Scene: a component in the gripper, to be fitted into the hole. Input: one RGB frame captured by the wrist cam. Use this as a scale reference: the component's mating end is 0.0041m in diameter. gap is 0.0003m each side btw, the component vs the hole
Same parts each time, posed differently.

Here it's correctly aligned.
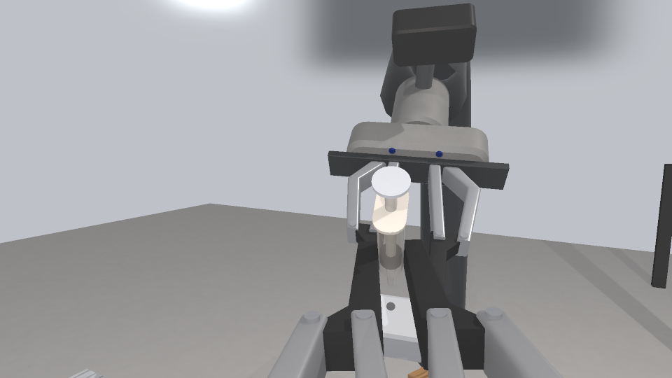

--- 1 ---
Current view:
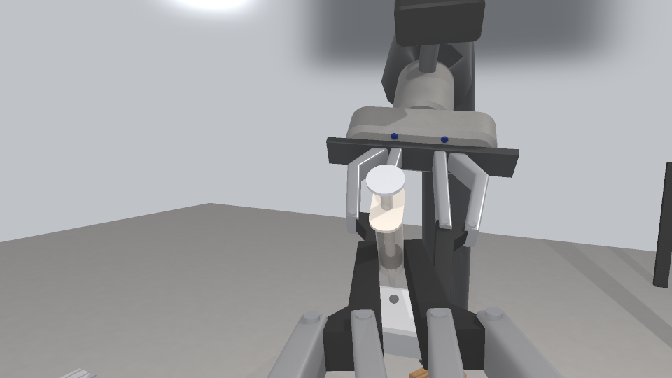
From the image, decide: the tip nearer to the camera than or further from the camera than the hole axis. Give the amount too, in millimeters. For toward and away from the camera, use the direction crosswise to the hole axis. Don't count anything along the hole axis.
3.9 mm further
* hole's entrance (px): (394, 299)

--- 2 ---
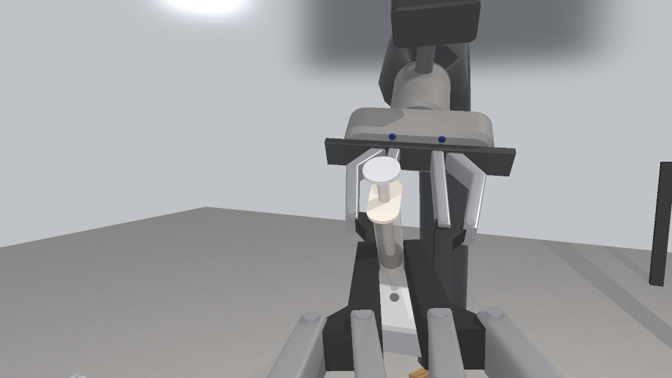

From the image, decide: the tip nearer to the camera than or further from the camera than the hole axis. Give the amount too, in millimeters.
0.2 mm further
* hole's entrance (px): (394, 297)

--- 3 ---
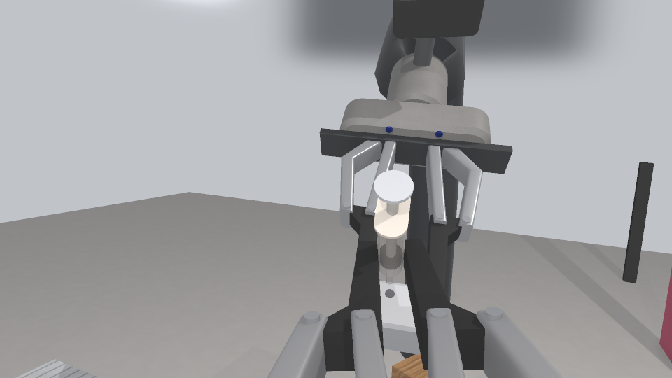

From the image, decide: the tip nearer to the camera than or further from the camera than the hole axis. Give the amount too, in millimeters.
3.9 mm further
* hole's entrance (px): (389, 293)

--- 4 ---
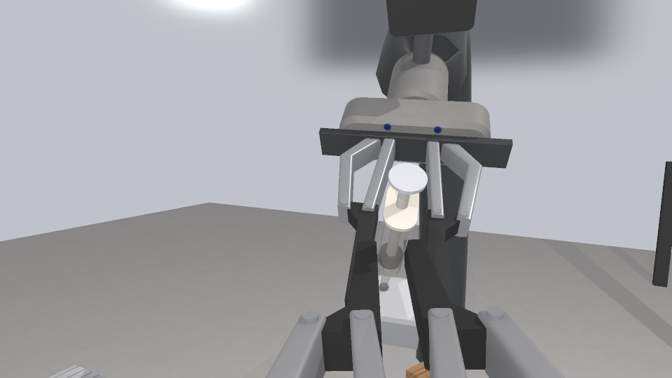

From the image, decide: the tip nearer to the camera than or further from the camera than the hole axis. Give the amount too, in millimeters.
0.1 mm further
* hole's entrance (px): (383, 287)
